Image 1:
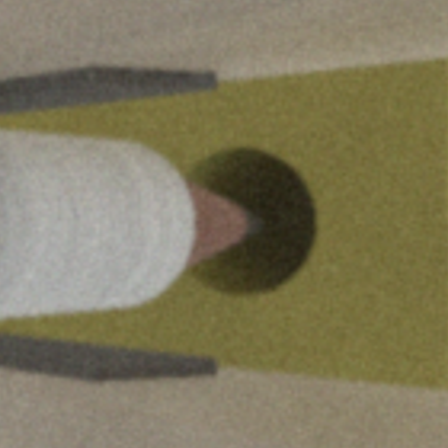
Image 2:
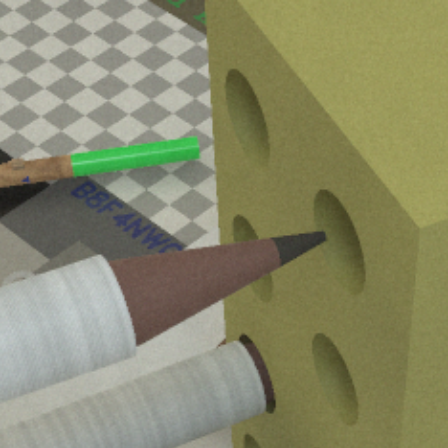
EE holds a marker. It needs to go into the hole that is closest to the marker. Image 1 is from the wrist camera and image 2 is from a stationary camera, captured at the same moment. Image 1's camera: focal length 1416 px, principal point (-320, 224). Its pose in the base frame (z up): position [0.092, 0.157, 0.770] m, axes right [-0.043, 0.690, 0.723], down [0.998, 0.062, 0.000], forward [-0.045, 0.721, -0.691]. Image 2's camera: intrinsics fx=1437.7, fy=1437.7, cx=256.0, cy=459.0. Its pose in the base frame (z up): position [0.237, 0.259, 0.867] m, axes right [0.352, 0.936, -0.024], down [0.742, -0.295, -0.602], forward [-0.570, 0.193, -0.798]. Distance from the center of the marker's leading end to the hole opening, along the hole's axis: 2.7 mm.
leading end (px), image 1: (255, 223)
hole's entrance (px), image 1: (240, 222)
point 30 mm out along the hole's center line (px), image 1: (125, 230)
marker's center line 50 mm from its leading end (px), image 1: (41, 223)
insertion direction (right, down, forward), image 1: [0.69, -0.03, 0.72]
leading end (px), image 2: (324, 235)
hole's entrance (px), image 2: (338, 242)
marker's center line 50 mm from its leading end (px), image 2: (30, 335)
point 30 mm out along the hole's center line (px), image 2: (171, 304)
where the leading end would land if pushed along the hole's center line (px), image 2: (339, 230)
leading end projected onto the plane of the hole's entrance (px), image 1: (264, 223)
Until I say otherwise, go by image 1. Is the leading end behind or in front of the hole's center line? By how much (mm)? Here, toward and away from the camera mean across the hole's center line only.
in front, 2.9 mm
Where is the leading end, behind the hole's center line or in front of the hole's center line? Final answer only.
in front
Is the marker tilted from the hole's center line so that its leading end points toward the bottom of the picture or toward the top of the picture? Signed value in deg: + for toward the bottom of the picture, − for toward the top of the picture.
2
